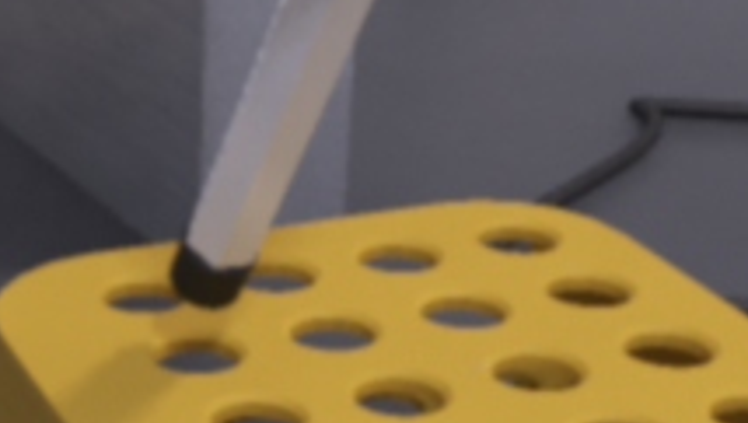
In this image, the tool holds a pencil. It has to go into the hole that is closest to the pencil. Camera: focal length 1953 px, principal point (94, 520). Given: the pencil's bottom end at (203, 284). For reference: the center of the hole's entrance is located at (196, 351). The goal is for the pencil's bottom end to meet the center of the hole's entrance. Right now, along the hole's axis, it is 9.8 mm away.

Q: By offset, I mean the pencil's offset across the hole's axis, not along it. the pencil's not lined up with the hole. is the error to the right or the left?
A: to the right
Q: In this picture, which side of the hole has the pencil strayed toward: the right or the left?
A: It has strayed toward the right.
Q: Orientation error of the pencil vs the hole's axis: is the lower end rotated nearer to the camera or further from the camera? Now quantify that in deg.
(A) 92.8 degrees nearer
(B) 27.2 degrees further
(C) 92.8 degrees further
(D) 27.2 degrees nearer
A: B
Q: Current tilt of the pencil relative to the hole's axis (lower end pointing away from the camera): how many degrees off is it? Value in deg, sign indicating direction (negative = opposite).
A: 27.2
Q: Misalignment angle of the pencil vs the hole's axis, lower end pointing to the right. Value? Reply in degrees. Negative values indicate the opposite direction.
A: -14.2
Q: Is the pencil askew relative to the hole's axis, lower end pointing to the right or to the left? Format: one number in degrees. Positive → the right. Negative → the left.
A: -14.2
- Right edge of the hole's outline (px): (240, 352)
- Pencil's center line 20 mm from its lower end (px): (247, 182)
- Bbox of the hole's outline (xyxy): [152, 332, 240, 371]
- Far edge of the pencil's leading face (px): (207, 261)
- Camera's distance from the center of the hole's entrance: 25.7 cm
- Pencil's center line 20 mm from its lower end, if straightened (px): (207, 134)
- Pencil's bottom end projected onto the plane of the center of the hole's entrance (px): (201, 353)
